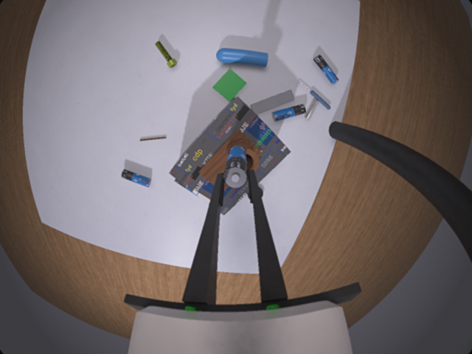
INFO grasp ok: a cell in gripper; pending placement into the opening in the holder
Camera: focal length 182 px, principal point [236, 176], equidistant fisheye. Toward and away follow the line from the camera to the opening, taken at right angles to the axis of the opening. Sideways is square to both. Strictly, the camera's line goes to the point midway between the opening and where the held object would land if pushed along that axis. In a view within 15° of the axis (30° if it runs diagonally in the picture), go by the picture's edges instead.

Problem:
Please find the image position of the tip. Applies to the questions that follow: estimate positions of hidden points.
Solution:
[237, 154]
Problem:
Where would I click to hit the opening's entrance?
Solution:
[244, 162]
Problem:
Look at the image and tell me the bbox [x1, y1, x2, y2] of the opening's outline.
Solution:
[235, 154, 253, 171]
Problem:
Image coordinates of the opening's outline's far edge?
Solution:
[247, 170]
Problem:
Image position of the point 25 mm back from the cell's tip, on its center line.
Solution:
[236, 161]
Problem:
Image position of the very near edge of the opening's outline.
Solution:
[241, 154]
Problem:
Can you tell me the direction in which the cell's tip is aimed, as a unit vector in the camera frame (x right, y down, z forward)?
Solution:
[0.03, -0.40, 0.92]
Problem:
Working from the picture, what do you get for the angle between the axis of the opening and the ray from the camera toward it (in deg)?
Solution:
20
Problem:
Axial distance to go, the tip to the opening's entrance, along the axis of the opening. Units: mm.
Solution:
Can't tell exactly from this far: roughly 0 to 20 mm. A closer look would settle it.
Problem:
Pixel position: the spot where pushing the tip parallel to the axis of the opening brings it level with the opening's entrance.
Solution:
[237, 153]
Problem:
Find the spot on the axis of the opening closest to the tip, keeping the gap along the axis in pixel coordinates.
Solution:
[244, 163]
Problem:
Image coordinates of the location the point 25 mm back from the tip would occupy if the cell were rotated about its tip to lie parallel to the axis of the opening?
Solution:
[239, 160]
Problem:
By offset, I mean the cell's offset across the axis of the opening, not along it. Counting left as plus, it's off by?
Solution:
4.4 mm
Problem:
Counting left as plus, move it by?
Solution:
-4.4 mm
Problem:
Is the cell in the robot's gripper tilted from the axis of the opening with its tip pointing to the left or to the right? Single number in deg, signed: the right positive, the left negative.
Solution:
7
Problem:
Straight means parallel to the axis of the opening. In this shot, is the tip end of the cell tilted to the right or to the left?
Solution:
It's tilted to the right.
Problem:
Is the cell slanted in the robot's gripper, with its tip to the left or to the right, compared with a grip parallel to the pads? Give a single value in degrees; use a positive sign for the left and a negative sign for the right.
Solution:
0
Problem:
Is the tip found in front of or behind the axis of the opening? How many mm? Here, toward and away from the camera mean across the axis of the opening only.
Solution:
14.6 mm in front
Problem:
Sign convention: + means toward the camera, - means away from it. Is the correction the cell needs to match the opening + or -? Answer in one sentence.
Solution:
The correction is -.
